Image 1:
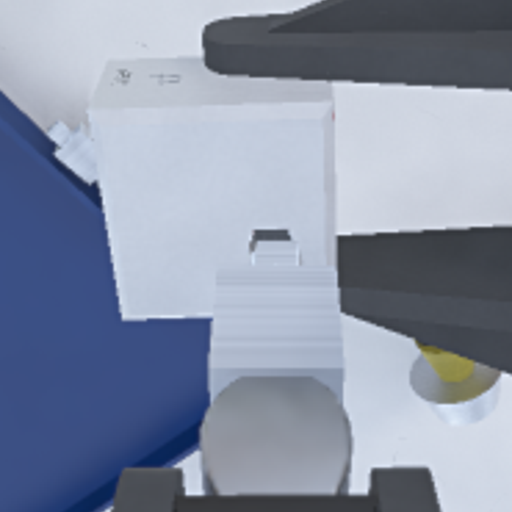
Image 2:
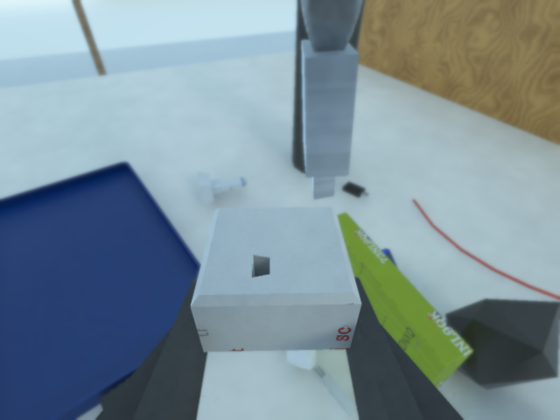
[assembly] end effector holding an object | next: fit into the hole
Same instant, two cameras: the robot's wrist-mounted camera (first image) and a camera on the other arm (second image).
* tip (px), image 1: (277, 252)
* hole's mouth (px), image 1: (271, 241)
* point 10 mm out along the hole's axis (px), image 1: (270, 290)
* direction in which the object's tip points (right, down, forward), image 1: [-0.03, -0.59, 0.81]
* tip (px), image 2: (322, 189)
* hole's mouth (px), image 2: (261, 265)
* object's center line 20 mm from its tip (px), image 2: (326, 35)
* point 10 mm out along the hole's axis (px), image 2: (258, 223)
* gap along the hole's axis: 17.4 mm
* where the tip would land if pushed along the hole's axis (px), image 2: (314, 269)
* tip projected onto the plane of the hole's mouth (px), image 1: (277, 168)
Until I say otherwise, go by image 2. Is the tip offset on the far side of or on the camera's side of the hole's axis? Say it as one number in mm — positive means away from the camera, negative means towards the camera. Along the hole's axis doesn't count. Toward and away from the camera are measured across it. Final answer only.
-0.6
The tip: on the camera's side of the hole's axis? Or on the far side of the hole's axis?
camera's side
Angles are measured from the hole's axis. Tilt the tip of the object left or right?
Left
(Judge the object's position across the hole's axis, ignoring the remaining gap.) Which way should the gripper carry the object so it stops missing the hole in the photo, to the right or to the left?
It should carry it to the left.
